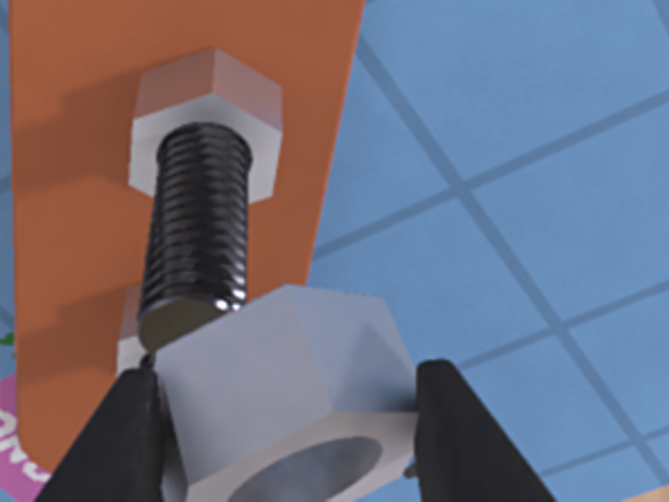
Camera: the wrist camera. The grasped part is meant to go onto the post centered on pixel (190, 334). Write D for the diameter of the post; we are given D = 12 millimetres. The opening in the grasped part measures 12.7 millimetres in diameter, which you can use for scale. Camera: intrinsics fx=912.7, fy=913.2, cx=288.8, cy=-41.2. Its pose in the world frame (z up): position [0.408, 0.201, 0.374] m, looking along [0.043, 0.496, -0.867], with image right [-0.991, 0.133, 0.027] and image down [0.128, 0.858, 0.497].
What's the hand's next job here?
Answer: Swing the grasped part's tail end 18 deg left and 10 deg to the near side, pivoting on its leading end. Shift the grasped part 7 mm left and 16 mm to the far side. Then slide it straight on.
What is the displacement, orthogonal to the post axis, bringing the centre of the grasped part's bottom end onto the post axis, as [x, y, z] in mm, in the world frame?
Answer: [10.0, 14.8, 0.0]
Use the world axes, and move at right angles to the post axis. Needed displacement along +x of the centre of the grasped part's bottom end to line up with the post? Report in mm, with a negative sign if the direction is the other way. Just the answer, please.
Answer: 10
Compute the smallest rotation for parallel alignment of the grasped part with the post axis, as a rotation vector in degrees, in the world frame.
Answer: [13, 16, 0]
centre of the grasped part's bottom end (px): [264, 355]
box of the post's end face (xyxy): [136, 297, 244, 369]
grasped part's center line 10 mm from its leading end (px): [304, 478]
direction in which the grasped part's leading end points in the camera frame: [-0.33, -0.63, 0.71]
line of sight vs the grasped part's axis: 66 deg
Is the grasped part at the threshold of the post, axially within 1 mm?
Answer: no
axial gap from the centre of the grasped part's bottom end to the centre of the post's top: 15 mm
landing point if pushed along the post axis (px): [263, 224]
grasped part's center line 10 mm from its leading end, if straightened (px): [264, 473]
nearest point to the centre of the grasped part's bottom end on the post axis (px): [180, 470]
